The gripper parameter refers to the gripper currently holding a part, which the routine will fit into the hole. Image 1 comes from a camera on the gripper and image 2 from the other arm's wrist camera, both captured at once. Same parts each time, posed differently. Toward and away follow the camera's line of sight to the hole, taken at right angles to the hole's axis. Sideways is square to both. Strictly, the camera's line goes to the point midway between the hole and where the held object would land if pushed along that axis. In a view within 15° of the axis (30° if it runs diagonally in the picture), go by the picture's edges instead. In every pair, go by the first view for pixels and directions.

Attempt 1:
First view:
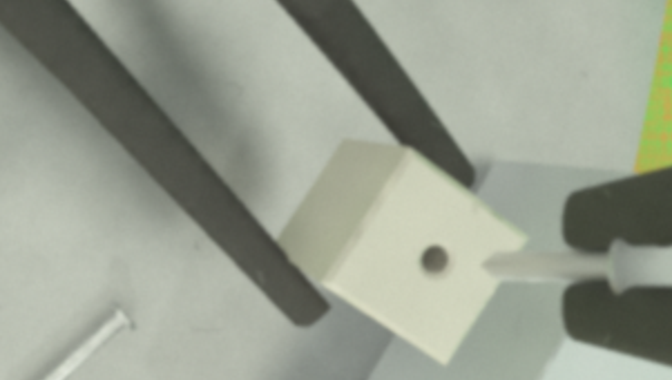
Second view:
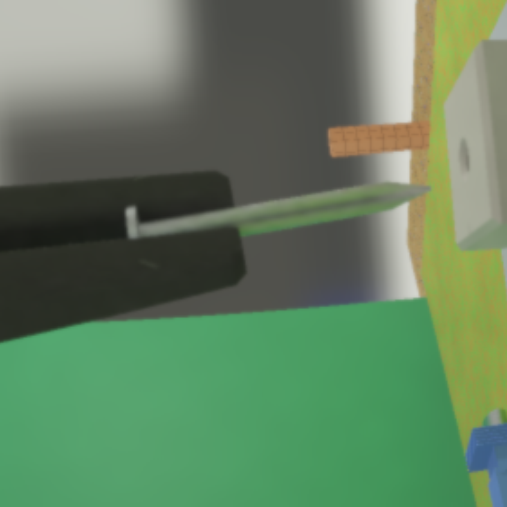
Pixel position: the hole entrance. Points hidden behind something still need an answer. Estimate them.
(437,260)
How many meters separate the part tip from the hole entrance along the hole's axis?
0.004 m

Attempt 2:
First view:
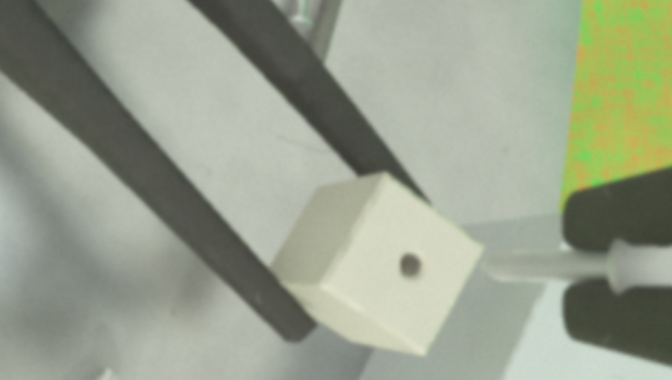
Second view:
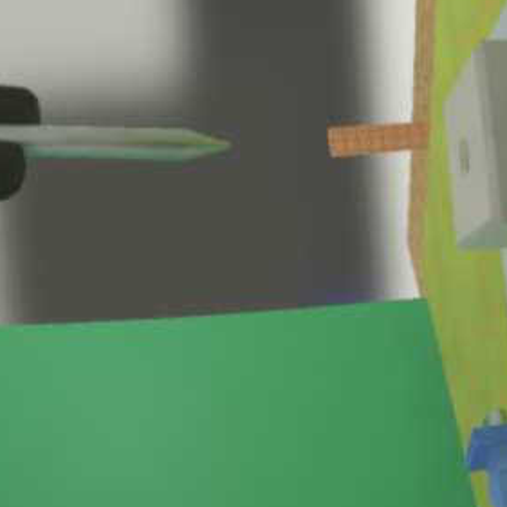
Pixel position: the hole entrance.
(412,264)
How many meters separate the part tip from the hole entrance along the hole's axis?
0.027 m
